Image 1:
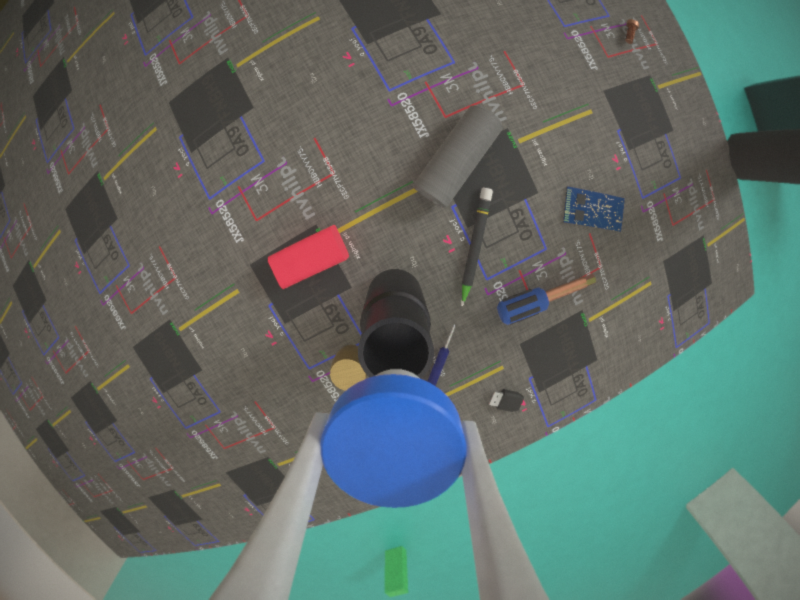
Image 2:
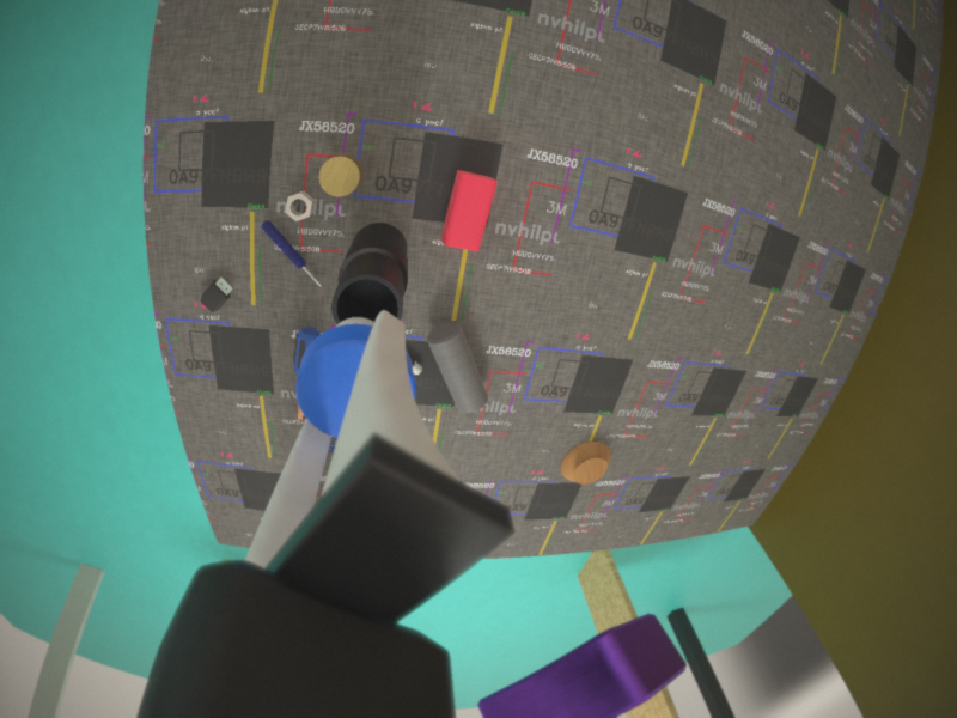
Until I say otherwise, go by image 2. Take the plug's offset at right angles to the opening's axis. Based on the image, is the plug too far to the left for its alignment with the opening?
Yes

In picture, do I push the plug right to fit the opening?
Yes

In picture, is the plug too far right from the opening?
No

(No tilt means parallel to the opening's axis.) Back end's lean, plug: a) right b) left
a
